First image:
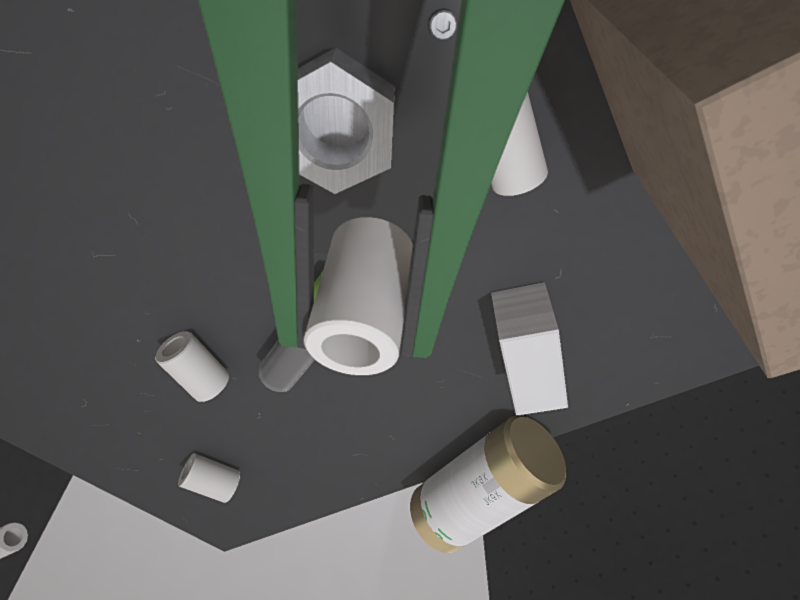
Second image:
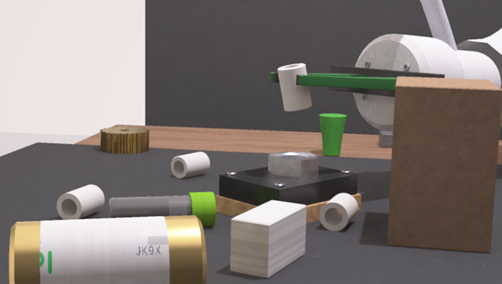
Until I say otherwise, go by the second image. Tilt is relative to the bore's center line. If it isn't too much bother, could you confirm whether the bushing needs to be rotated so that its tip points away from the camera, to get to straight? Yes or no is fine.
No

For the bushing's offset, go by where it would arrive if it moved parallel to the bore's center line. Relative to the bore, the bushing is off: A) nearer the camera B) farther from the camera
A

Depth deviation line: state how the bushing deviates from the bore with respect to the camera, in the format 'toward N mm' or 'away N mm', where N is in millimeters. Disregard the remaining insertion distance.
toward 15.2 mm

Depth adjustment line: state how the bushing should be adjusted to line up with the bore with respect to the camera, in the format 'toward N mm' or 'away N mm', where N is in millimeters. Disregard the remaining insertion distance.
away 15.2 mm

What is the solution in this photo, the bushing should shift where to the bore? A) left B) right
A

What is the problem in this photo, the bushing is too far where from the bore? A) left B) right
B

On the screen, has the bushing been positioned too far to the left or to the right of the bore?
It has been positioned too far to the right.

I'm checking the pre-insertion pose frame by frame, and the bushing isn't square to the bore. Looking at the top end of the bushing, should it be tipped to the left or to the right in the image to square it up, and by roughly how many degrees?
To the right, about 11°

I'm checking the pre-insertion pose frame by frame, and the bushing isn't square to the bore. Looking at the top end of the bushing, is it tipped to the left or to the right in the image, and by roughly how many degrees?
To the left, about 11°

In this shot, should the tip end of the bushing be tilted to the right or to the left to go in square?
It should be tilted to the left.
